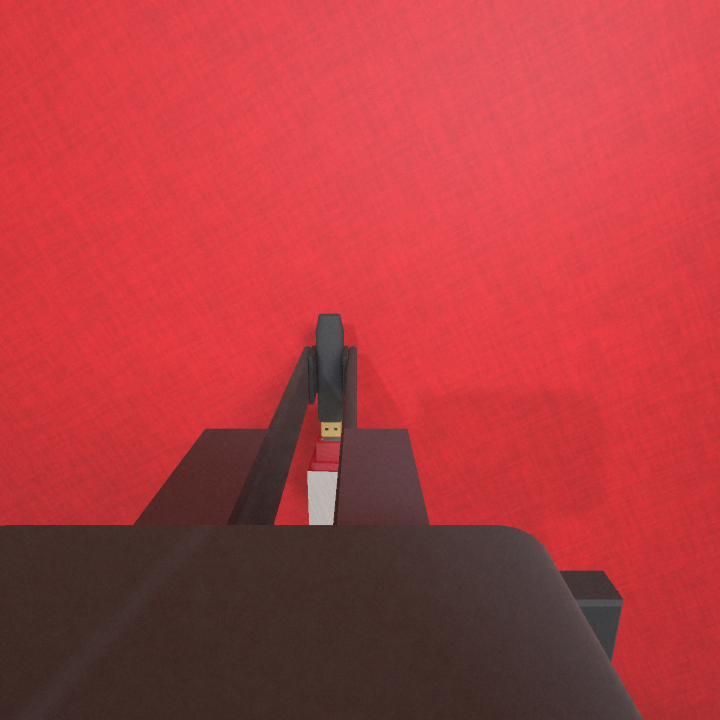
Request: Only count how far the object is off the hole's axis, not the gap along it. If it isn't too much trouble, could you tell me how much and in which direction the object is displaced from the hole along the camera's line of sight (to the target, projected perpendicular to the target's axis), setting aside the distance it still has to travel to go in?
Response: 3.7 mm toward the camera
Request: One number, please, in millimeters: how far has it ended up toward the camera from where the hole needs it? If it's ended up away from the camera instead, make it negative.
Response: +3.7 mm
